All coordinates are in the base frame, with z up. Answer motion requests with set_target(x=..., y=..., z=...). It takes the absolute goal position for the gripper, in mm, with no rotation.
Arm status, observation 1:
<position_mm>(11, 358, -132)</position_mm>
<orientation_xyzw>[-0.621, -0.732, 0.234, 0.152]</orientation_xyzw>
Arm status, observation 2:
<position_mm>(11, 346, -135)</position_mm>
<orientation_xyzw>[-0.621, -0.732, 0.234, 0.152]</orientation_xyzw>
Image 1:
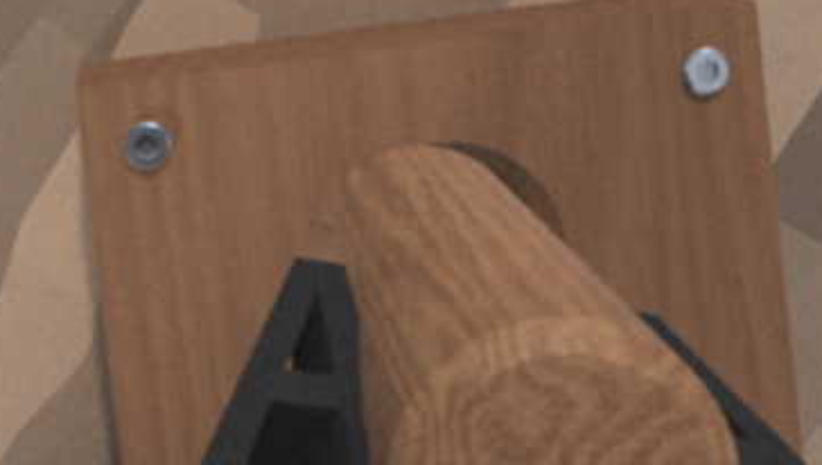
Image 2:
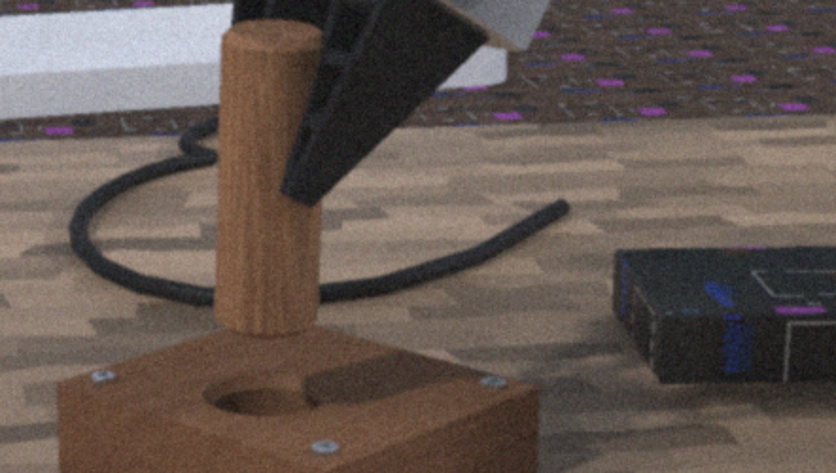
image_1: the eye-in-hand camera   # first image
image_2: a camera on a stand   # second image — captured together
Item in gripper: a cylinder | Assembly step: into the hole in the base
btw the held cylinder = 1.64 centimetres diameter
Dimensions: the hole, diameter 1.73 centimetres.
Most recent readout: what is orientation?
[-0.621, -0.732, 0.234, 0.152]

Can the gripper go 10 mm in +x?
set_target(x=21, y=346, z=-135)
